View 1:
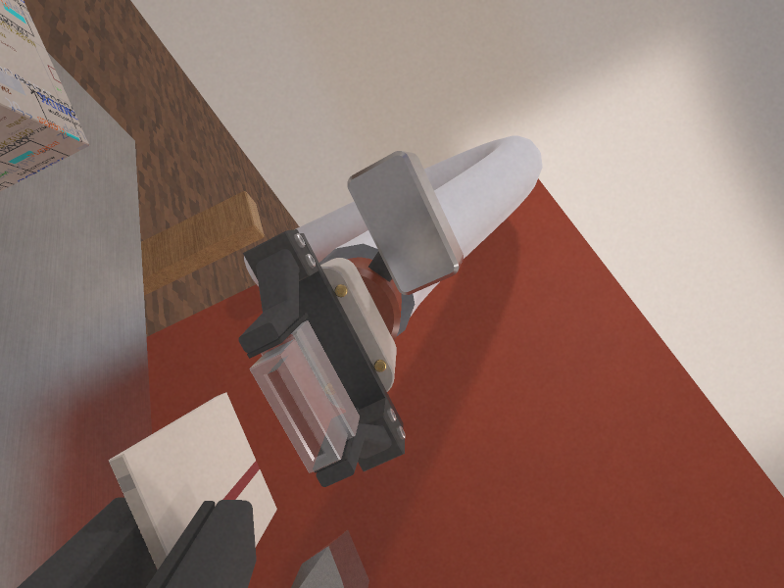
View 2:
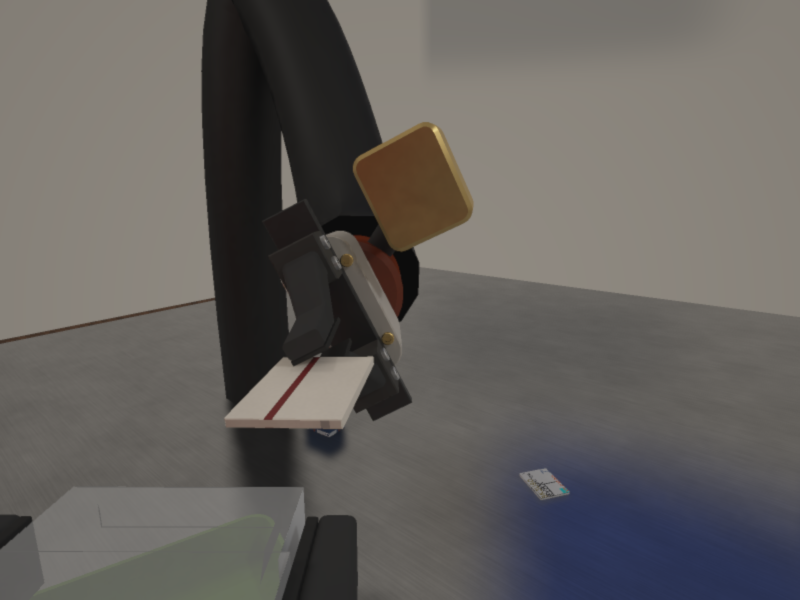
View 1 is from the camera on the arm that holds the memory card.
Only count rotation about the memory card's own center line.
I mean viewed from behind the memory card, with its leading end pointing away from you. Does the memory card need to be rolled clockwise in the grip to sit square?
yes

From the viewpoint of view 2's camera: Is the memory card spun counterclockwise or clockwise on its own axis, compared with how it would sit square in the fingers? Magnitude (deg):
clockwise, 23 deg
